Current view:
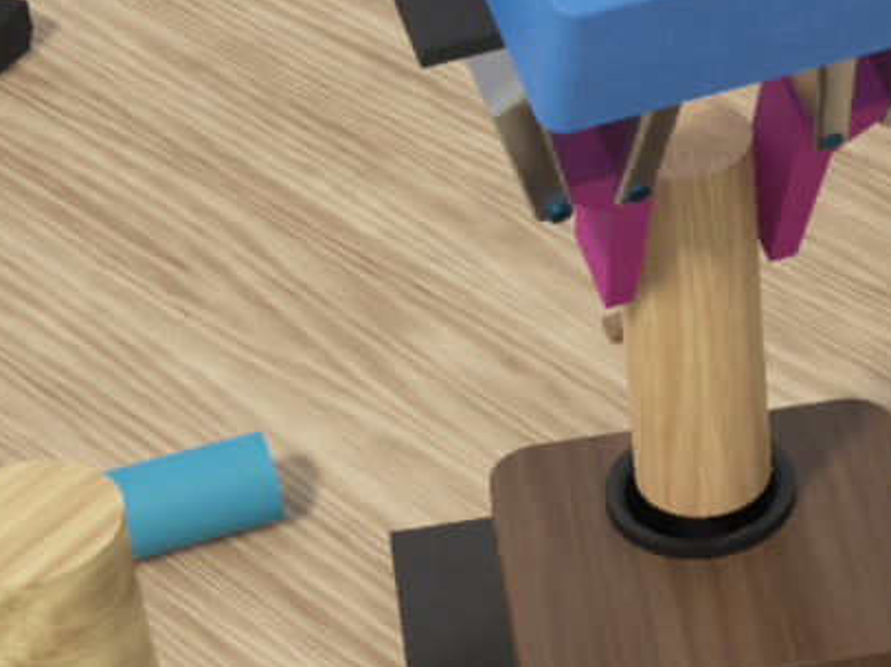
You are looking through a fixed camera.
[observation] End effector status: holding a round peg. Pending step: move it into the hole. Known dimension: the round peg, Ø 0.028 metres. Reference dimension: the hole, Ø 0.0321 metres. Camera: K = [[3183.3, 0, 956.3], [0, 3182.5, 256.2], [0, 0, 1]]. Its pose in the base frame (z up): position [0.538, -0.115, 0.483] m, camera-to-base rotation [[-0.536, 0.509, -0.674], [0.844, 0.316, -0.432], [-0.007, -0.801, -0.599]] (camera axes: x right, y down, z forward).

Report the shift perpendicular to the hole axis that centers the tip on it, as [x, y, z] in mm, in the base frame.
[-3.2, -3.7, 0.0]
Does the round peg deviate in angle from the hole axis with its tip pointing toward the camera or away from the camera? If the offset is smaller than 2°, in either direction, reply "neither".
neither
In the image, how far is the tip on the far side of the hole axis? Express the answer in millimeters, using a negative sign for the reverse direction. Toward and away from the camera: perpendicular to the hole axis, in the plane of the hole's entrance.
-5
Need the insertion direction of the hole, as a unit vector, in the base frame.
[0.00, 0.00, -1.00]
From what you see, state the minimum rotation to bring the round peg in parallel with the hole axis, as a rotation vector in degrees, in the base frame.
[0, 0, 0]
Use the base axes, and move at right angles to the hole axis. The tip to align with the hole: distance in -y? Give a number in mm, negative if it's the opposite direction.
4
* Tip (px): [703, 471]
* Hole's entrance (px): [700, 484]
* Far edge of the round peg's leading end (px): [700, 428]
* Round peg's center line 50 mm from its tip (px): [689, 279]
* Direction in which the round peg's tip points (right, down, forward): [0.01, 0.80, 0.60]
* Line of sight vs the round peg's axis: 49.5°
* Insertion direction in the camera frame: [0.01, 0.80, 0.60]
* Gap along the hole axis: 7 mm
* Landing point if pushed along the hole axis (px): [705, 498]
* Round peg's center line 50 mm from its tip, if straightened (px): [689, 279]
